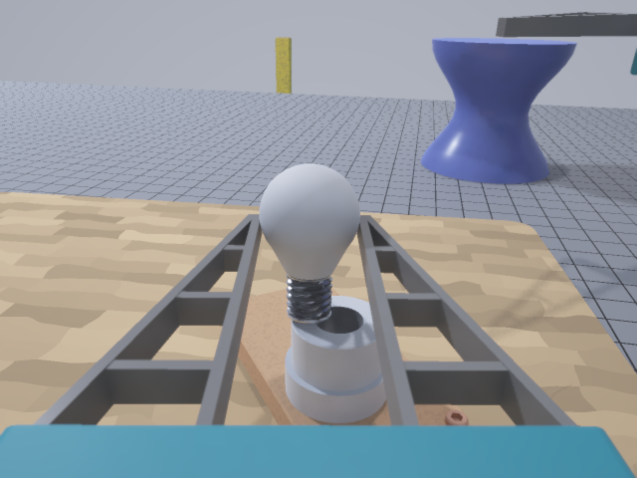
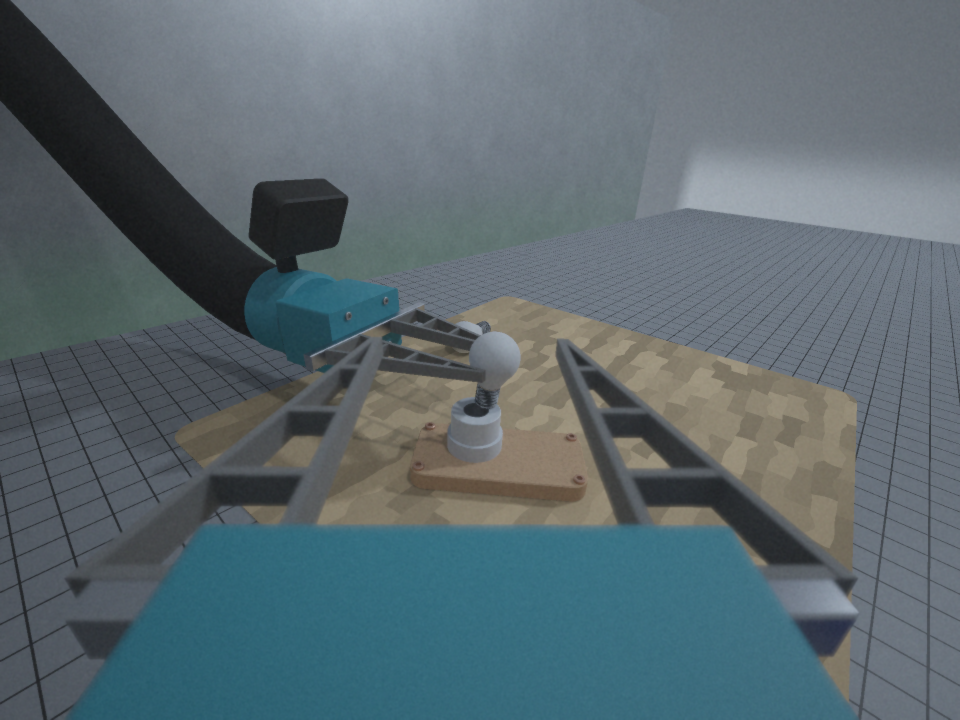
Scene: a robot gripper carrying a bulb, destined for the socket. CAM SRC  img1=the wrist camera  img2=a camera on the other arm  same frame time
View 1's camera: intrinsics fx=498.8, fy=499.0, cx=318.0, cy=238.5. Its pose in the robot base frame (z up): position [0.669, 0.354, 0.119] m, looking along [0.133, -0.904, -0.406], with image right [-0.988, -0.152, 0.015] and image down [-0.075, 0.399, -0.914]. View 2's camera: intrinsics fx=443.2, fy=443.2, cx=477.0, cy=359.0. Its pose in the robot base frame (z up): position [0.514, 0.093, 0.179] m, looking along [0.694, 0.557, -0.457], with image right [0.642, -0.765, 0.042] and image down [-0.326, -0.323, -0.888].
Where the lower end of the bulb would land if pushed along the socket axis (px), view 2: x=485, y=403
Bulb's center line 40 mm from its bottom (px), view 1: x=309, y=183
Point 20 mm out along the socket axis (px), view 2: x=477, y=379
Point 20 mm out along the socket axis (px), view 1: x=341, y=259
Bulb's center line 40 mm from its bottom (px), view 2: x=497, y=343
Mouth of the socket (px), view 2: x=476, y=409
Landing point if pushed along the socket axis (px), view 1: x=309, y=317
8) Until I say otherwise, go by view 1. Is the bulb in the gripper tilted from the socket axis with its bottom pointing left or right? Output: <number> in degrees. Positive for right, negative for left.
0
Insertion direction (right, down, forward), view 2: [-0.04, 0.89, 0.46]
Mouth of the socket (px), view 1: x=338, y=319
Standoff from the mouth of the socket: 0.9 mm
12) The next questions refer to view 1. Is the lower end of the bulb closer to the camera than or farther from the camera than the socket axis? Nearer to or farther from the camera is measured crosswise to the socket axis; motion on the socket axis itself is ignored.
Farther
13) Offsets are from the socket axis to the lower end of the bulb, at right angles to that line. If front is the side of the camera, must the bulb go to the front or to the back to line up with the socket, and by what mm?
To the front, 0.9 mm.
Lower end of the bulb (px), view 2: x=485, y=402
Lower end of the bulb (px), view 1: x=309, y=314
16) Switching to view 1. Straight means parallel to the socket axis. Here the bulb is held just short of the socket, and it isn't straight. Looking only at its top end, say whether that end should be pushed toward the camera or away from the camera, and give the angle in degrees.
Toward the camera, 7°
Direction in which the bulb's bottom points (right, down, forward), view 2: [-0.15, 0.85, 0.51]
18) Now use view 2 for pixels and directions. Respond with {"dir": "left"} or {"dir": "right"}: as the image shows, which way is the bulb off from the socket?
{"dir": "right"}
